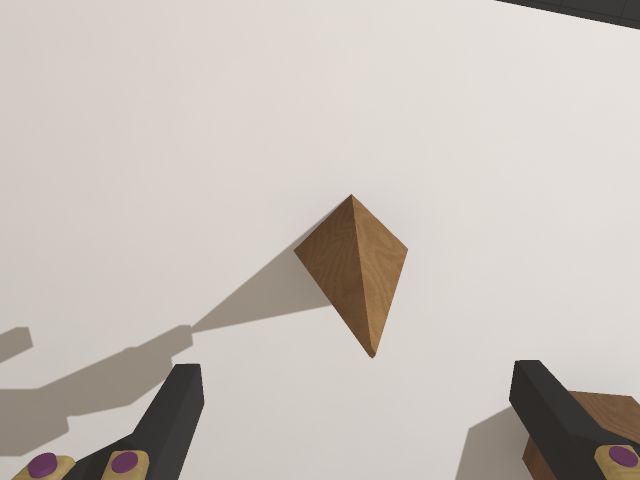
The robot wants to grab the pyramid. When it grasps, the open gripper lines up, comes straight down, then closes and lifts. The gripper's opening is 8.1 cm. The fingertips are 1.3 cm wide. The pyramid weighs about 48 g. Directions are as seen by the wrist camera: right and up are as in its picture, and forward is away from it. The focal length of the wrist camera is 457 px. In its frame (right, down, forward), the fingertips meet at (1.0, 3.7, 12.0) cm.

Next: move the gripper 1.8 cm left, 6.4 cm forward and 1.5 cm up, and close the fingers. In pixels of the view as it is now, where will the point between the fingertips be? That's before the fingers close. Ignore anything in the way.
(300, 296)

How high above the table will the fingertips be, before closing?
7.9 cm

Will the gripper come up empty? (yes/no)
yes
